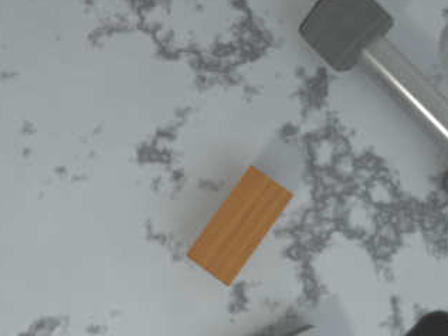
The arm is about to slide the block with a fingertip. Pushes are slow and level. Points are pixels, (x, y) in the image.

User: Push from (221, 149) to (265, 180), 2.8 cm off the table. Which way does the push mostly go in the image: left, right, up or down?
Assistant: right

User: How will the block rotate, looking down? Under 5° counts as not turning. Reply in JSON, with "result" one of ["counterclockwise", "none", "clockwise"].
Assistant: {"result": "clockwise"}
